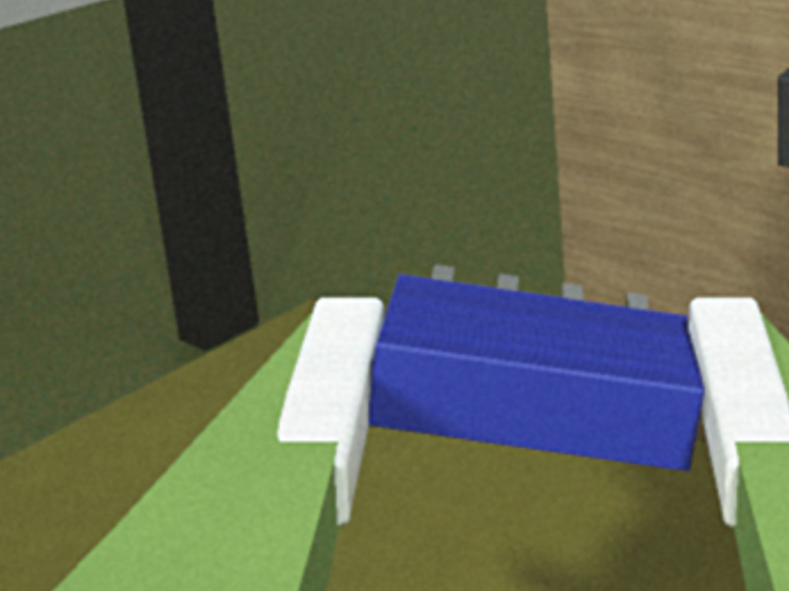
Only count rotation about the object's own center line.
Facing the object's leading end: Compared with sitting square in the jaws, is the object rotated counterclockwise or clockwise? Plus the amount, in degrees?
counterclockwise, 8 degrees
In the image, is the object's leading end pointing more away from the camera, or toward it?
away
